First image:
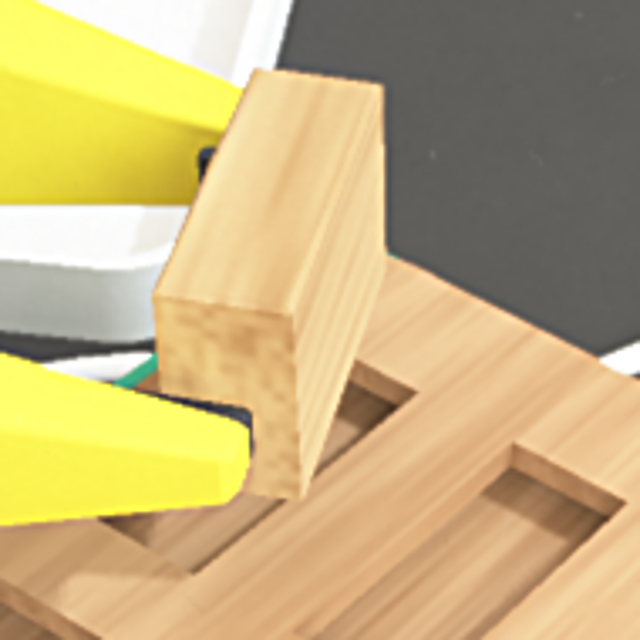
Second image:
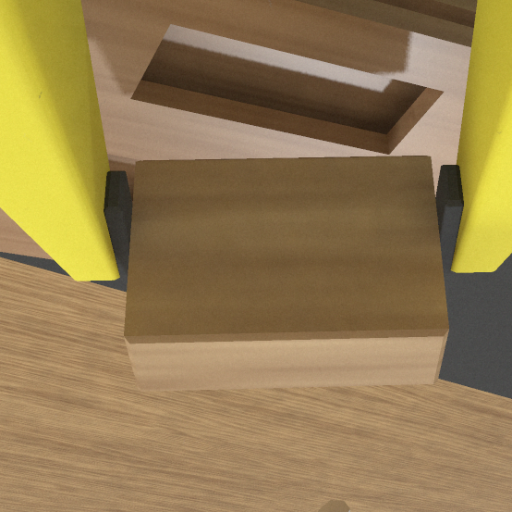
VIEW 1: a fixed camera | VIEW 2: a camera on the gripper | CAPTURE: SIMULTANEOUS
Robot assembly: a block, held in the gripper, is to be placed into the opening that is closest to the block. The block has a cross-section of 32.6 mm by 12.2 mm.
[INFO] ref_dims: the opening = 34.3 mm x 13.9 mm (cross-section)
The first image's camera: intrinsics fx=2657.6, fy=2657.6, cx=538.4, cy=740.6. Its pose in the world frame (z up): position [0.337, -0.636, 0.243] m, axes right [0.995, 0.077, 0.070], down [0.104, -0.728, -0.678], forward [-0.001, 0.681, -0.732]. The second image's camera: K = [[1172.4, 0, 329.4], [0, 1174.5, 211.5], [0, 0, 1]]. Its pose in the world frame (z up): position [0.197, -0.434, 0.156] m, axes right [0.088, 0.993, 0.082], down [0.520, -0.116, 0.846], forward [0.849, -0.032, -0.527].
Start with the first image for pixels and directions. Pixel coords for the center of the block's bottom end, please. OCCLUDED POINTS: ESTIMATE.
[282, 376]
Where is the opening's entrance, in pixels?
[255, 449]
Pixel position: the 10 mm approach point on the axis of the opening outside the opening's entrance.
[254, 369]
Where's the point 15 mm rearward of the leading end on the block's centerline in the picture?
[275, 250]
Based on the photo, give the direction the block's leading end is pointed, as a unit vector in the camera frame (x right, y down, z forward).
[-0.03, 0.65, 0.76]
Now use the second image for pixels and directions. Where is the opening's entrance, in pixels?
[289, 95]
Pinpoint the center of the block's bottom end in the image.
[284, 186]
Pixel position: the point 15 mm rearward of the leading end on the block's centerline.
[286, 300]
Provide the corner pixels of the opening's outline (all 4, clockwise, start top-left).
[170, 23], [444, 91], [389, 154], [130, 99]
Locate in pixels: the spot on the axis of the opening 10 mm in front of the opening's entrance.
[295, 165]
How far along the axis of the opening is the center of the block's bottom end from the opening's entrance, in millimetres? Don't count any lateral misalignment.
10.8 mm
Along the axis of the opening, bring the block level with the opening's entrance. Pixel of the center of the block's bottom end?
[278, 111]
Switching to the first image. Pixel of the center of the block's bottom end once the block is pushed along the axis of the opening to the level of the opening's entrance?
[282, 463]
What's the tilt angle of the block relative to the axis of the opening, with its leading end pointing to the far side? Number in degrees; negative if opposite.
2
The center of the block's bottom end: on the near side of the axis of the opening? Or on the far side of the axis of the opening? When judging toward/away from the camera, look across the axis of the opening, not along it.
near side
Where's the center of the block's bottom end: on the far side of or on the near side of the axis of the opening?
near side
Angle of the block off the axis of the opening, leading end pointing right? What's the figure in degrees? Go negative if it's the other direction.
2
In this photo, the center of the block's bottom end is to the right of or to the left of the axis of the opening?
right
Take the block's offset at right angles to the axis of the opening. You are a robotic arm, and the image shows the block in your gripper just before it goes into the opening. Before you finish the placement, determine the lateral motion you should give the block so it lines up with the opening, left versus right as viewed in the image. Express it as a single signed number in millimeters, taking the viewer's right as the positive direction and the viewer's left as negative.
-2.6 mm
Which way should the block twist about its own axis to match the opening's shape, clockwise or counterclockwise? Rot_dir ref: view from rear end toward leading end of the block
clockwise
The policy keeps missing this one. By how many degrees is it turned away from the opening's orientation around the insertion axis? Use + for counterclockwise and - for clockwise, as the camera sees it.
25°
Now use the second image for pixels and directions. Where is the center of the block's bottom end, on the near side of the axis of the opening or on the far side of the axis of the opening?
far side
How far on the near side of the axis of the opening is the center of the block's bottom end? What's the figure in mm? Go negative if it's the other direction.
-3.0
